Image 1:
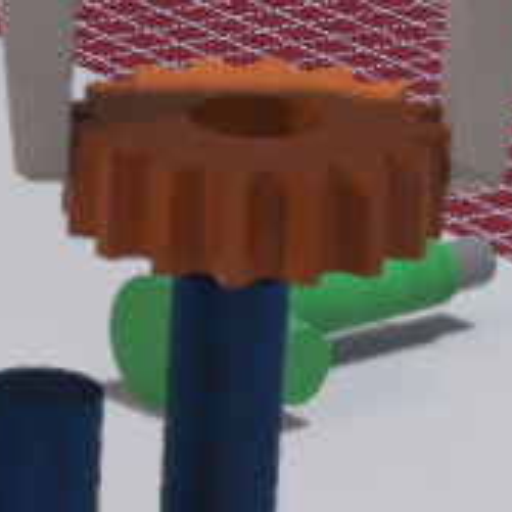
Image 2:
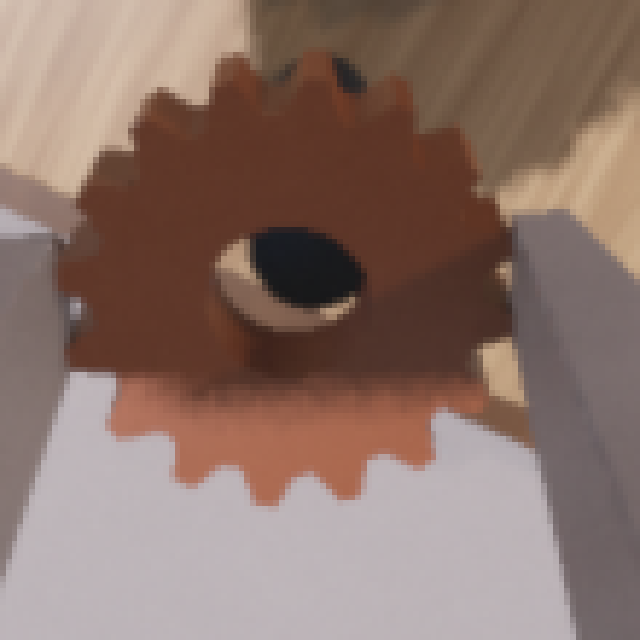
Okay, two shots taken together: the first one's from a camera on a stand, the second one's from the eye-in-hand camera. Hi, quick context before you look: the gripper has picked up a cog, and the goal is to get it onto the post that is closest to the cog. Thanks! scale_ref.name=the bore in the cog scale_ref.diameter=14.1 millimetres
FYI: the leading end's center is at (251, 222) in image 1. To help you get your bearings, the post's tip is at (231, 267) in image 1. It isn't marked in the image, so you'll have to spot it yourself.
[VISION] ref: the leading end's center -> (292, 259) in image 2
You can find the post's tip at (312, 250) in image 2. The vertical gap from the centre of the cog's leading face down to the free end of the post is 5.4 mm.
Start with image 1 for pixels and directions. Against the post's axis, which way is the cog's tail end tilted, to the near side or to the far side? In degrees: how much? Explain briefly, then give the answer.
Leading end at (251, 222)
10 mm back along its center line: (256, 129)
If it were straight, that would be at (257, 129)
The difference has a component of 0.5 px to the near side
At about 2.93 px/mm, that's 0.5 / 2.93 = 0.2 mm
Its tail end leans asin(0.2 / 10) = 1° that way, so its leading end points to the far side
Answer: near side, 1 degree

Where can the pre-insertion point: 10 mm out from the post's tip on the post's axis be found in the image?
(236, 175)

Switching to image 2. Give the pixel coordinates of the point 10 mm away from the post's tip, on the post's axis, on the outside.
(310, 288)

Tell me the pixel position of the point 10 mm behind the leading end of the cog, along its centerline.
(290, 297)

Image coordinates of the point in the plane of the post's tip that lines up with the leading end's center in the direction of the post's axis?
(294, 239)

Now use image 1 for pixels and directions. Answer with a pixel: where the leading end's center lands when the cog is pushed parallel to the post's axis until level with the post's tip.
(249, 271)

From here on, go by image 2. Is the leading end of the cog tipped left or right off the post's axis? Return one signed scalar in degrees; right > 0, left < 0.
-1
